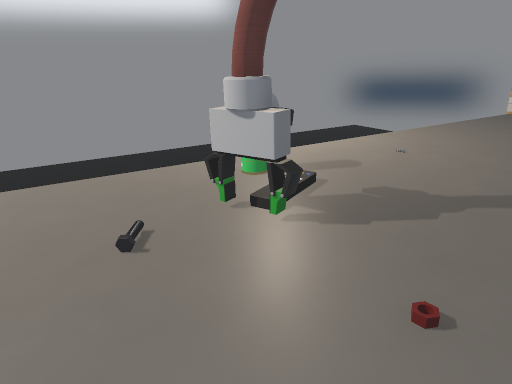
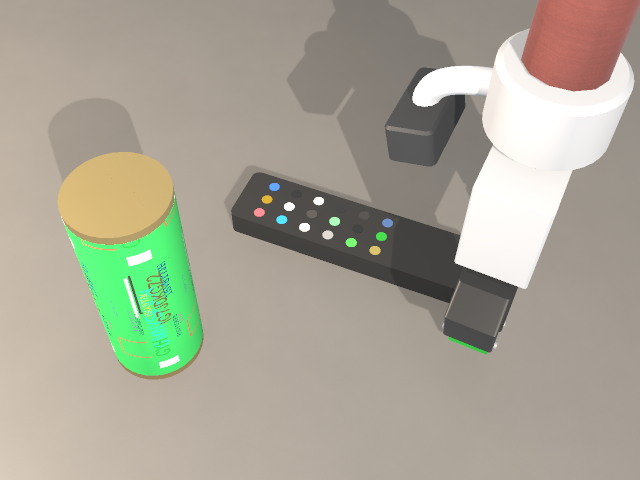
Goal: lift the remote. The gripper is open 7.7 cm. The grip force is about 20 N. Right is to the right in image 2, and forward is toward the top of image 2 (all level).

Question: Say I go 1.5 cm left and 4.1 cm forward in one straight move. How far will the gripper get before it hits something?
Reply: About 2.9 cm
